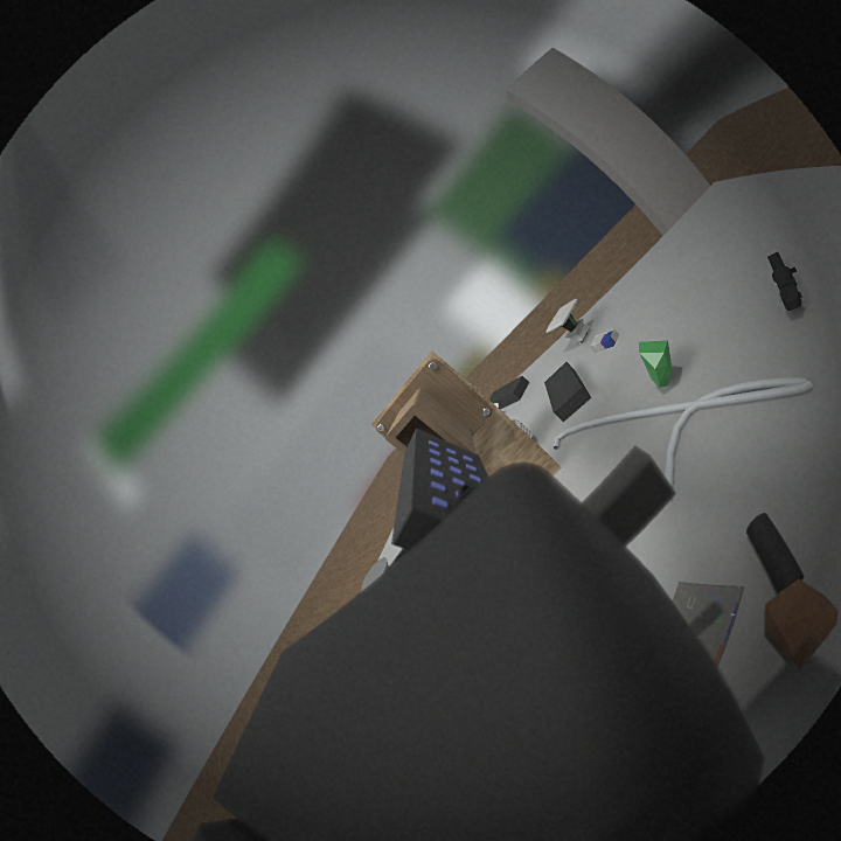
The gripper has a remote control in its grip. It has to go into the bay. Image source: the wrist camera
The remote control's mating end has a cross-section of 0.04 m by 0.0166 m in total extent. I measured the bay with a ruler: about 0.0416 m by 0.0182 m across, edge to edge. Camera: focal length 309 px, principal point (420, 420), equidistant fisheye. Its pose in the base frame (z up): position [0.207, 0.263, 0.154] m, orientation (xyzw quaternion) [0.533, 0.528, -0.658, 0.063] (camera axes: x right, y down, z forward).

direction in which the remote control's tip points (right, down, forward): [0.00, -0.26, 0.97]
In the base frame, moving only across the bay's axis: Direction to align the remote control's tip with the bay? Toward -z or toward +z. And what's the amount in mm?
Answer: 6 mm +z
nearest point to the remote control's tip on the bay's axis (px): (432, 450)
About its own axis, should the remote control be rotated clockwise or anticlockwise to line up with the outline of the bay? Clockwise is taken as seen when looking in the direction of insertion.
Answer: clockwise
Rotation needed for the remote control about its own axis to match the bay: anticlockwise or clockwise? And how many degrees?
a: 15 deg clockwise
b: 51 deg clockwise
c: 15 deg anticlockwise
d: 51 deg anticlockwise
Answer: a
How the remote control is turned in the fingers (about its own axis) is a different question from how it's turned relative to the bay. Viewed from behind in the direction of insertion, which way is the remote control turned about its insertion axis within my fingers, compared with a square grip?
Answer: Anticlockwise
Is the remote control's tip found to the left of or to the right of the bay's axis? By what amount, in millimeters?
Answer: 6 mm right
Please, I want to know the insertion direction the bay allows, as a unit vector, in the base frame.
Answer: [-0.81, -0.59, 0.00]
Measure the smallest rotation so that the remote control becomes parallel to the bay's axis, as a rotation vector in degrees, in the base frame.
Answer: [1, -2, -3]
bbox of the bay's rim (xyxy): [395, 415, 468, 479]
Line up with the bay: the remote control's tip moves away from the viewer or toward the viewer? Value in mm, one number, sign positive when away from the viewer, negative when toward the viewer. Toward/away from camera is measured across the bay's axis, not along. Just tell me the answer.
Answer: -2
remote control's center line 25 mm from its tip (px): (444, 471)
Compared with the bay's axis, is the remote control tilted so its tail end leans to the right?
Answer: yes
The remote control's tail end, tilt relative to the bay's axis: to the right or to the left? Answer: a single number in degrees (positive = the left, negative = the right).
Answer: -3
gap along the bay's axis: 3 mm
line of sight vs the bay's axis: 21 deg
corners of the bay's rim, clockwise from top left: (414, 415), (468, 459), (448, 479), (395, 437)
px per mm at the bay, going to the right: 1.7
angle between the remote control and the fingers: 4 deg
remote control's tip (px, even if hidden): (441, 453)
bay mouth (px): (432, 448)
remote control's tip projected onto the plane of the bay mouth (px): (441, 452)
